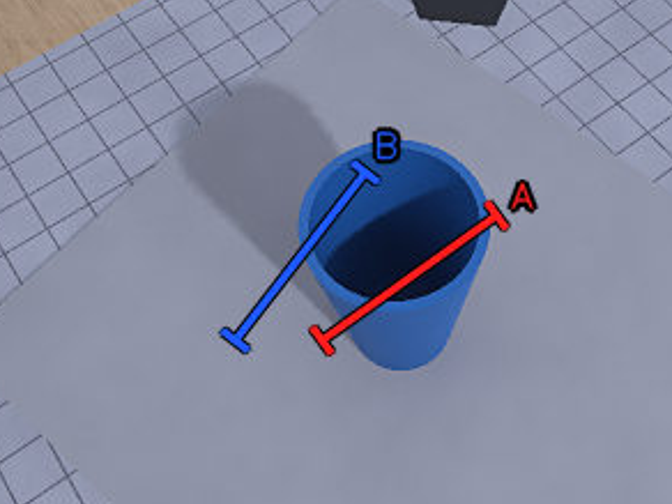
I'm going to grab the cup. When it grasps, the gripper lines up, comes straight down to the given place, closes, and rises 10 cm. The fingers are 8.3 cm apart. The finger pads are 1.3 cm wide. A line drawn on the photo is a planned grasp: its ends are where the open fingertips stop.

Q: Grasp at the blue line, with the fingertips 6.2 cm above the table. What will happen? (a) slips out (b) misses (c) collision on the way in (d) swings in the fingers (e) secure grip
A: a
